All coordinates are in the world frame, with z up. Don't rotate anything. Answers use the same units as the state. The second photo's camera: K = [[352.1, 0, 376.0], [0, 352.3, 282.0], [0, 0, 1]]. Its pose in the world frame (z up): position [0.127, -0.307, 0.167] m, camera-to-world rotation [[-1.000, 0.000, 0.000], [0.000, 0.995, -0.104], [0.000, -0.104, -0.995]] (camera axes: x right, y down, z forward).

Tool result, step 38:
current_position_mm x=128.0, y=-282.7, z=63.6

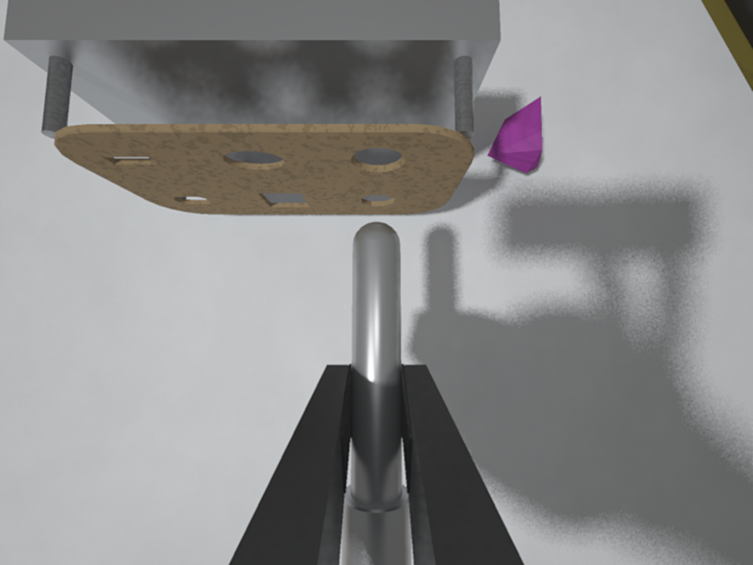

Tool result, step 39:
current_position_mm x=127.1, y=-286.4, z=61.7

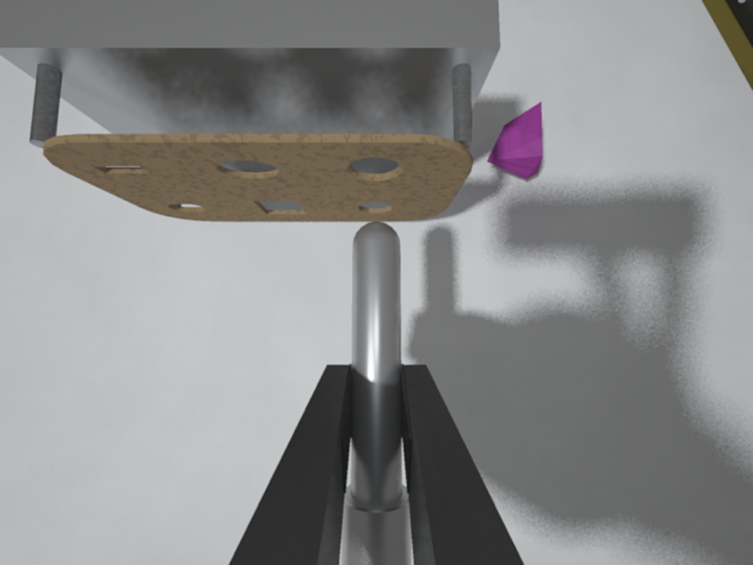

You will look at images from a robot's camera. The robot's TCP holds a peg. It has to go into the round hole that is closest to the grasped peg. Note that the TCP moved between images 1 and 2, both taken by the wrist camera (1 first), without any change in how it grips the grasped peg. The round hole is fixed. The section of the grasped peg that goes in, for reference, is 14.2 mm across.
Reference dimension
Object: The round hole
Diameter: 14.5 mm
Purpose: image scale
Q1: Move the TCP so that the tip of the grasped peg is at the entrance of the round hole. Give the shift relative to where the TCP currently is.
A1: x=0.4, y=-14.9, z=3.1
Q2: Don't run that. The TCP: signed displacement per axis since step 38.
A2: x=-0.9, y=-3.7, z=-1.9
